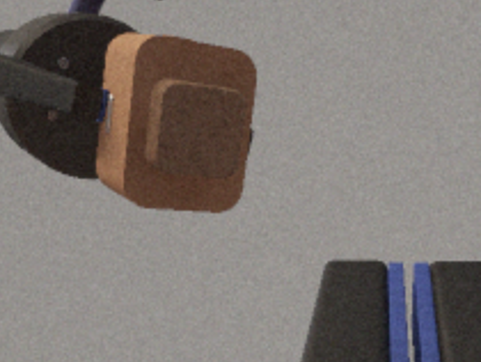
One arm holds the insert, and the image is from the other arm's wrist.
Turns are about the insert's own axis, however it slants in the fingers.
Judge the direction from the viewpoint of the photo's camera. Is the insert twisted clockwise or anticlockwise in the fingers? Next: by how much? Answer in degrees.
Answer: 7° anticlockwise
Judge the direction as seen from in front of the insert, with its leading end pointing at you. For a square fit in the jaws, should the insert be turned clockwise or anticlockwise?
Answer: clockwise
